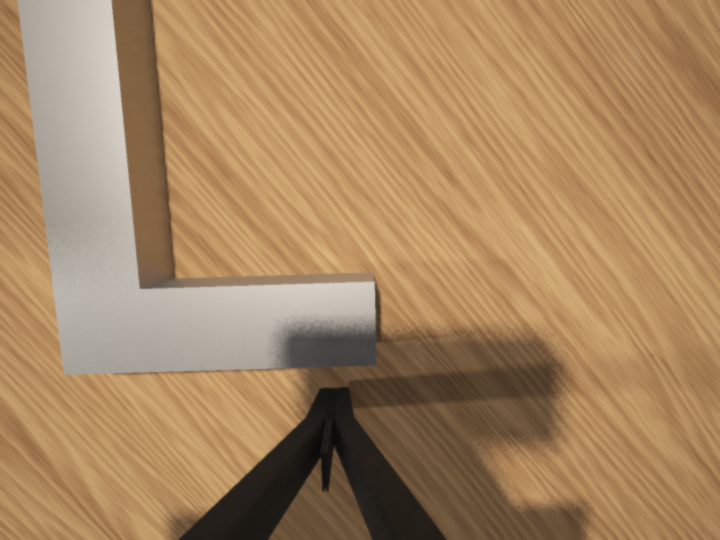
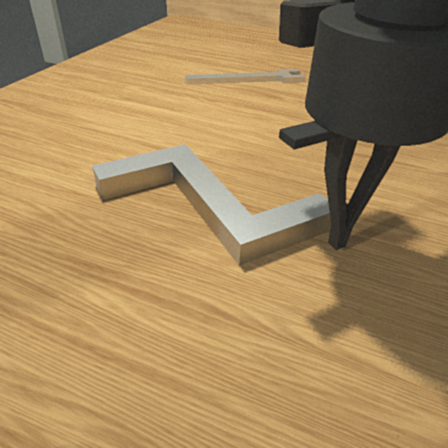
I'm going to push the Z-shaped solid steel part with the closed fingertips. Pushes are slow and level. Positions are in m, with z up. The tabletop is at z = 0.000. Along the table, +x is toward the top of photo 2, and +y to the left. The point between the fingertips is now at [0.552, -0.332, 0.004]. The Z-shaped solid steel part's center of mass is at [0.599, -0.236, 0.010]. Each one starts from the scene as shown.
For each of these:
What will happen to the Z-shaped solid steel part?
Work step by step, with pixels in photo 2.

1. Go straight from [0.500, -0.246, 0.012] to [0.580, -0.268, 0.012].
Center of mass: [208, 196]
Path: [219, 289] to [248, 210]
Looking along the push, its line passes 0.035 m right of the center of mass.
Pushing on the right turns it counterclockwise.
Answer: It slides, and turns counterclockwise by about 20° (seen from above).

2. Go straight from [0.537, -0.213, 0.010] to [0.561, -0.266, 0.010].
Center of mass: [208, 196]
Path: [171, 249] to [247, 228]
Looking along the push, its line passes 0.047 m right of the center of mass.
Pushing on the right turns it counterclockwise.
Answer: It slides, and turns counterclockwise by about 15° (seen from above).

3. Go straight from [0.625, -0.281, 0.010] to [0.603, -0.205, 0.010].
Center of mass: [208, 196]
Path: [261, 179] to [169, 192]
Looking along the push, its line passes 0.013 m right of the center of mass.
Pushing on the right turns it counterclockwise.
Answer: It slides, and turns counterclockwise by about 10° (seen from above).

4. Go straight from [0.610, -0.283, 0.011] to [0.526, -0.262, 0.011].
Center of mass: [208, 196]
Path: [265, 189] to [243, 260]
Looking along the push, its line passes 0.043 m left of the center of mass.
Pushing on the left turns it clockwise.
Answer: It slides, and turns clockwise by about 20° (seen from above).

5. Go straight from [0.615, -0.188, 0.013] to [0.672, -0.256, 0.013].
Center of mass: [208, 196]
Path: [151, 180] to [231, 148]
Looking along the push, its line passes 0.043 m left of the center of mass.
Pushing on the left turns it clockwise.
Answer: It slides, and turns clockwise by about 35° (seen from above).

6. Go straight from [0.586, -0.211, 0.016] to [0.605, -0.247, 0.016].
Center of mass: [208, 196]
Path: [175, 200] to [222, 187]
The line of the push goes through the center of mass.
That leaves almost no lever to turn it.
Answer: It slides along with almost no turn.
